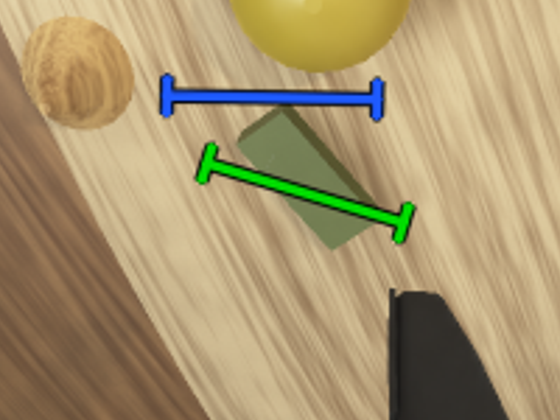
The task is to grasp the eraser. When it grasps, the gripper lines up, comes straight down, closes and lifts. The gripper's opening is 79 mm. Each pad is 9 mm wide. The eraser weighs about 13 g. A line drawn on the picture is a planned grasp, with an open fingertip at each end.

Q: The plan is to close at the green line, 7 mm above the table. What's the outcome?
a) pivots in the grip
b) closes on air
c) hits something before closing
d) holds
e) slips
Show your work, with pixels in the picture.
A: Open fingertips: (206, 163) and (403, 222)
Way in: clear.
The fingers overlap it by 5 mm from their tips.
Width at the pads: 43 mm
Once gripped, the pads press on it about 10° from head-on.
Weight: about 13 g
Center of mass: (309, 177), 11 mm horizontally from the middle of where it's gripped
The pads can hold that.
Answer: d
